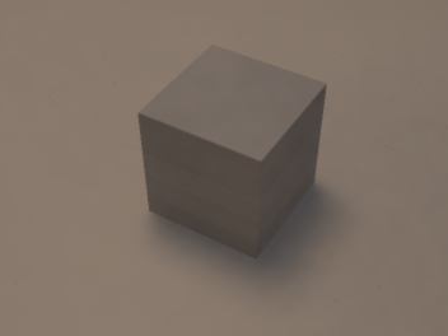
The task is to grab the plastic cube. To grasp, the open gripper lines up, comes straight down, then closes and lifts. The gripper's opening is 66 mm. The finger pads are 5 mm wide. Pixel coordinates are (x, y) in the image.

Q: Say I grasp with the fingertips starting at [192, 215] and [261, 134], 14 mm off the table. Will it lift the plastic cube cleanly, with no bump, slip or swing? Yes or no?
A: Yes
